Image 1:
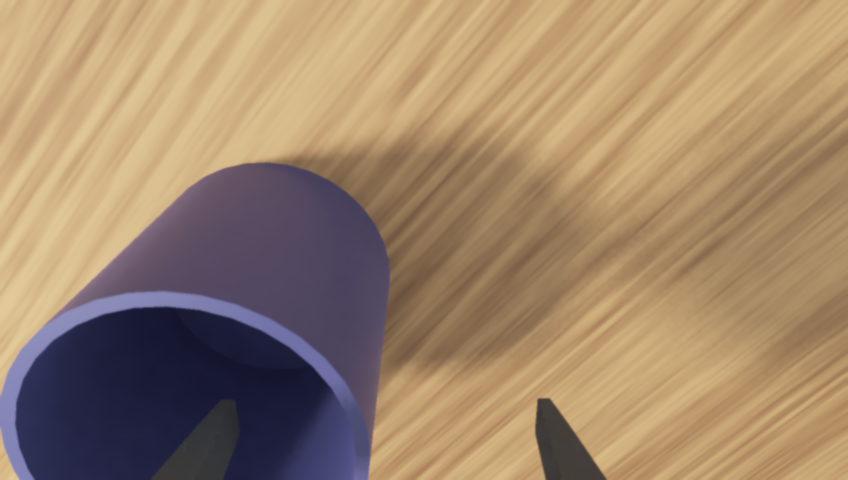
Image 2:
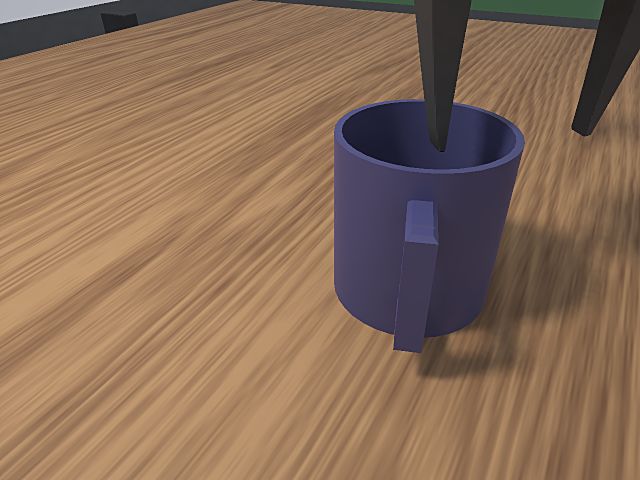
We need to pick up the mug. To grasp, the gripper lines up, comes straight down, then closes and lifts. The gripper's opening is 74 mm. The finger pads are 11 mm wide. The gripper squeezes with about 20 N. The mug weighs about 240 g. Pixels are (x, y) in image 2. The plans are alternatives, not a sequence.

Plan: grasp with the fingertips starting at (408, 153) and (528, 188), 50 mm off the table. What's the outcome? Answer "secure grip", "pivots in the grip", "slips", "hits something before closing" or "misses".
misses

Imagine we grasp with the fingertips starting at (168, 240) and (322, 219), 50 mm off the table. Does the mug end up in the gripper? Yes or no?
No

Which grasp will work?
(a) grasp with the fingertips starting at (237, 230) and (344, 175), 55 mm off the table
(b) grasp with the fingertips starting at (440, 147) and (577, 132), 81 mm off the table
(b)
